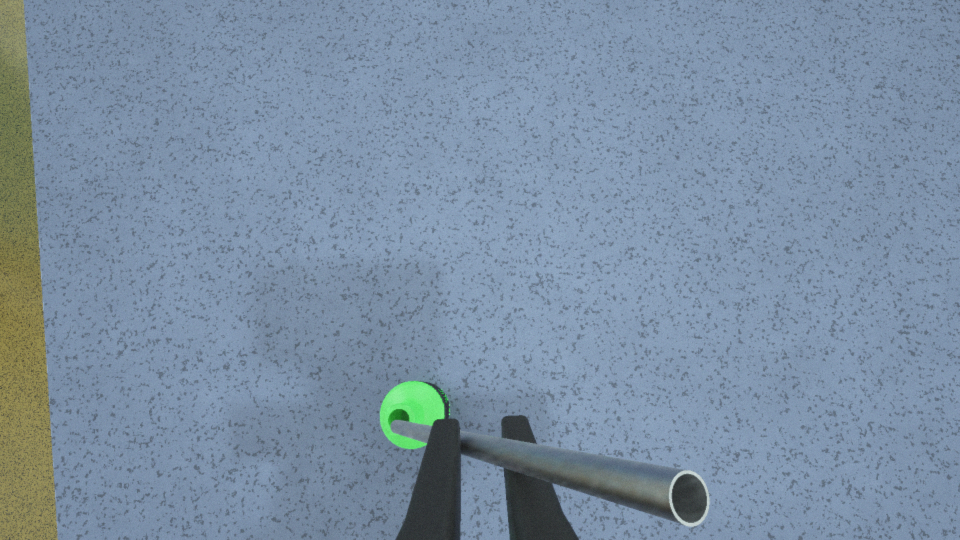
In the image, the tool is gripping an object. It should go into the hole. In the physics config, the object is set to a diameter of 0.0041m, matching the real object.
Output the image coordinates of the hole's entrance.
(398, 420)
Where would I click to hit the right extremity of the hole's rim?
(409, 420)
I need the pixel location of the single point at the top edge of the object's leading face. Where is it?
(397, 419)
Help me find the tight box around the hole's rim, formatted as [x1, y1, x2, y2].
[388, 408, 409, 431]
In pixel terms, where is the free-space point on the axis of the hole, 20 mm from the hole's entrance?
(388, 424)
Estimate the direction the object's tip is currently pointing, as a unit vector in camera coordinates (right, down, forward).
[-0.35, 0.27, 0.89]
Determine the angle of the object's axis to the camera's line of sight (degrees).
11
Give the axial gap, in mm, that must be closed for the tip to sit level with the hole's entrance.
Hard to tell when looking along the axis: roughly 18 to 37 mm. A side view would help.
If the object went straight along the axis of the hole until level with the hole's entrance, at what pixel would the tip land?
(407, 421)
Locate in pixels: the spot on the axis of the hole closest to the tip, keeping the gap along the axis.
(386, 425)
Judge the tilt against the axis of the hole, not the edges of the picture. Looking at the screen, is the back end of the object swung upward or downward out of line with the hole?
upward
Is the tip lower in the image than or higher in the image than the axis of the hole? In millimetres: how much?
0.4 mm lower
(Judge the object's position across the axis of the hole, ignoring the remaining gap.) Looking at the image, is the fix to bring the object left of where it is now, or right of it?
The fix is to bring it left.
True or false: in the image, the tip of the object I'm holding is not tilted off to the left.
False
